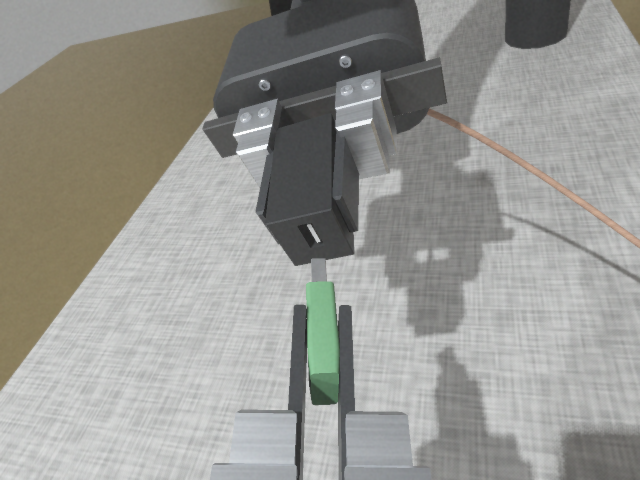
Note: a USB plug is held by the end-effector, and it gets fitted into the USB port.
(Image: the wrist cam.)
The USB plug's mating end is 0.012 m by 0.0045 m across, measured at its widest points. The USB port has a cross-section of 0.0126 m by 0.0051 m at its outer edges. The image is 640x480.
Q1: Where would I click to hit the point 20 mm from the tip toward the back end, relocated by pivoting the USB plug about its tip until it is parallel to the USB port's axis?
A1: (317, 329)

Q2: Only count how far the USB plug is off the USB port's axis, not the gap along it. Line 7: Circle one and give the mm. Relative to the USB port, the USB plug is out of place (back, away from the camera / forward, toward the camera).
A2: Back, away from the camera, 1.8 mm

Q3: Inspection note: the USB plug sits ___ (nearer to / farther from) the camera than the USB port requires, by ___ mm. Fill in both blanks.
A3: Farther from, 1.8 mm

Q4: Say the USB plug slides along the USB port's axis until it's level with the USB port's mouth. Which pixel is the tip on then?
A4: (318, 239)

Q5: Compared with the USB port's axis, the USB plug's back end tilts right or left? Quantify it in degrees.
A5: right, 3°

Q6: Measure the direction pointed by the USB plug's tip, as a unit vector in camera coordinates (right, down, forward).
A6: [-0.04, -0.69, 0.72]

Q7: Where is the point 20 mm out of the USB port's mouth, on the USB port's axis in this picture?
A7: (309, 287)

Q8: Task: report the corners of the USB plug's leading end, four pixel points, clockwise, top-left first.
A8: (310, 258), (325, 257), (325, 283), (311, 284)

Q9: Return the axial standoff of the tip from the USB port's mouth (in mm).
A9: 12.7 mm

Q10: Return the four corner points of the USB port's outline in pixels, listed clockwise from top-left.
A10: (296, 225), (311, 222), (324, 245), (310, 248)

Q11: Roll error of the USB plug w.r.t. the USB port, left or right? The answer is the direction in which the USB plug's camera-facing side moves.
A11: right

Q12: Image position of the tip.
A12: (318, 271)

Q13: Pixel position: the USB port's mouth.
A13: (311, 235)

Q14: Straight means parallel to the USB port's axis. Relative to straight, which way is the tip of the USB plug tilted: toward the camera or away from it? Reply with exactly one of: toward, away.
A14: away

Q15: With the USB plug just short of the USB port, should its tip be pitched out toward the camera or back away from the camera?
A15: Out toward the camera

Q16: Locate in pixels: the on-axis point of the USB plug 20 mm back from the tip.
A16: (321, 323)

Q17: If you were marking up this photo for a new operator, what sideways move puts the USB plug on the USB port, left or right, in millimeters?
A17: Left, 2.5 mm

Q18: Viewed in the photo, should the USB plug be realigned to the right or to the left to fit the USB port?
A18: Left
